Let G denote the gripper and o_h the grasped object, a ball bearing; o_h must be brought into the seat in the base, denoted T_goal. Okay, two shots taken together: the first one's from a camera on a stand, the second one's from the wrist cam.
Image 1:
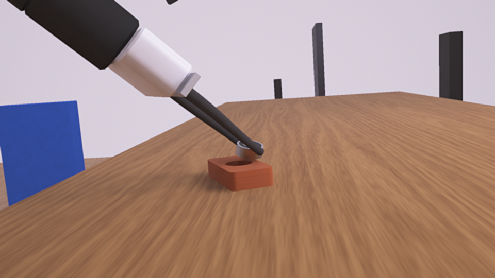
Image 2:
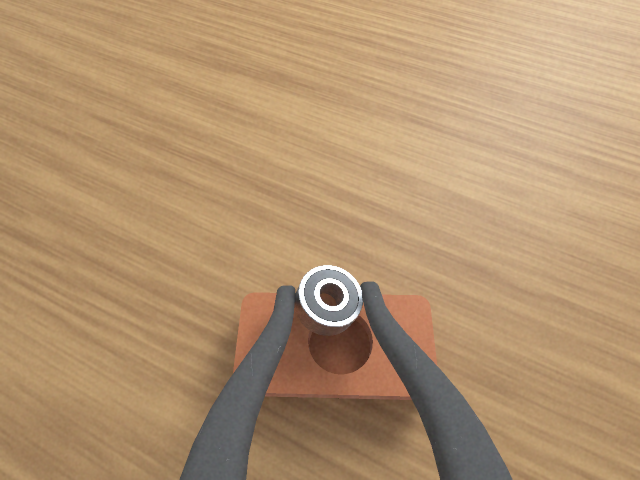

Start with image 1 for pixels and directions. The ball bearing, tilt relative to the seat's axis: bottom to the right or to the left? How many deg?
10 degrees left
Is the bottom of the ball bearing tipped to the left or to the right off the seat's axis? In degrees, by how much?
10 degrees left
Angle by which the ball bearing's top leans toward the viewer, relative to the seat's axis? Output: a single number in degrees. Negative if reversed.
12
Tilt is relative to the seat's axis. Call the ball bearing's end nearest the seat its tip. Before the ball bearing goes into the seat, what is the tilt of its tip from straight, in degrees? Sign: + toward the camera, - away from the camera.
-12°
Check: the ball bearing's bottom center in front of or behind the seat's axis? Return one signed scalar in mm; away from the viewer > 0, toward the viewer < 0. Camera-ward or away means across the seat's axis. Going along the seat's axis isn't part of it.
11
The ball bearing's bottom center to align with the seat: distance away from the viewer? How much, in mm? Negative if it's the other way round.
-11
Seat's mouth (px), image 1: (238, 163)
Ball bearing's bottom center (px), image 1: (248, 154)
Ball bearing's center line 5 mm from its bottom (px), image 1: (249, 149)
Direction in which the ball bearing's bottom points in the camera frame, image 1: [-0.12, 0.93, 0.34]
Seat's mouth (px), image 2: (340, 340)
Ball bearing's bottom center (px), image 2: (325, 304)
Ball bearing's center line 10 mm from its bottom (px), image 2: (331, 294)
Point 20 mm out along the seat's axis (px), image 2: (341, 328)
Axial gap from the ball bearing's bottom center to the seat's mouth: 6 mm
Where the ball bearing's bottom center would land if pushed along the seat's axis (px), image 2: (325, 309)
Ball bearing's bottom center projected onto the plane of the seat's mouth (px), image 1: (249, 160)
